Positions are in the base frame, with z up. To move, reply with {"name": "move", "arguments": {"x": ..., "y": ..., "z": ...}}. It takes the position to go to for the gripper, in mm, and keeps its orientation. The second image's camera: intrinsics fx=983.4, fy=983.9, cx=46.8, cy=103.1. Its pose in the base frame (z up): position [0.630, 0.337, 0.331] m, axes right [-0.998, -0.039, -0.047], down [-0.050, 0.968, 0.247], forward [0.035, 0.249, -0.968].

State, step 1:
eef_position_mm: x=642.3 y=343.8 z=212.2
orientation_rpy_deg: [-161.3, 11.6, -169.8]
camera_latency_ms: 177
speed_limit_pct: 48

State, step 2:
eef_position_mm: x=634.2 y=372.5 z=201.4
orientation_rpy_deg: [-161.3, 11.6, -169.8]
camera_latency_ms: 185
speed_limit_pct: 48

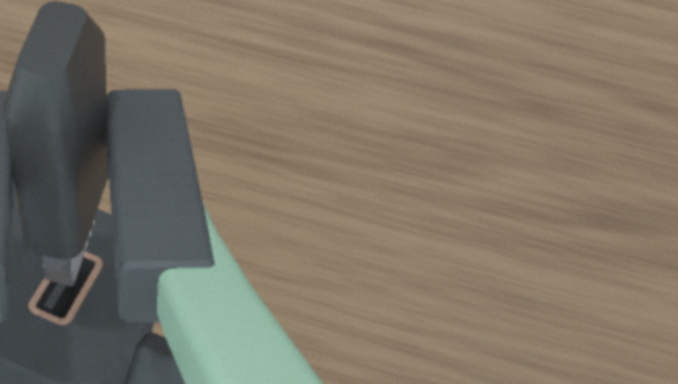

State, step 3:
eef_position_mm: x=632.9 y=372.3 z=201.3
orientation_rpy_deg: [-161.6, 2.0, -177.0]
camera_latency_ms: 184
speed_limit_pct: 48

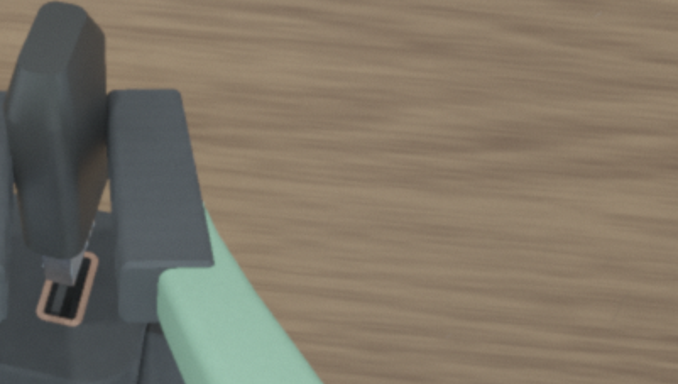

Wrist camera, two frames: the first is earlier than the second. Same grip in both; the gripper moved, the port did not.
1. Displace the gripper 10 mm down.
{"name": "move", "arguments": {"x": 632.9, "y": 372.3, "z": 191.3}}
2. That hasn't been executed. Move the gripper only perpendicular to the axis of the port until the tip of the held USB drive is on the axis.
{"name": "move", "arguments": {"x": 633.0, "y": 372.3, "z": 201.3}}
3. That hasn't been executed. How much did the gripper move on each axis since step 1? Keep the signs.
x=-9.4 y=28.5 z=-10.9
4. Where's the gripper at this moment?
x=632.9 y=372.3 z=201.3
